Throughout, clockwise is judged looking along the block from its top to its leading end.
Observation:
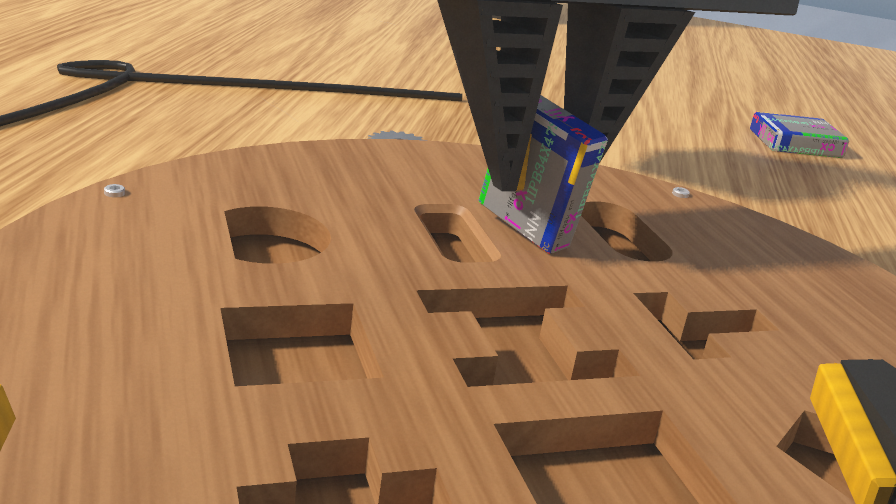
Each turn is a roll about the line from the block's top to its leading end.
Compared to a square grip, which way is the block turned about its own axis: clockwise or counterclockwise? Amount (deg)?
20° counterclockwise
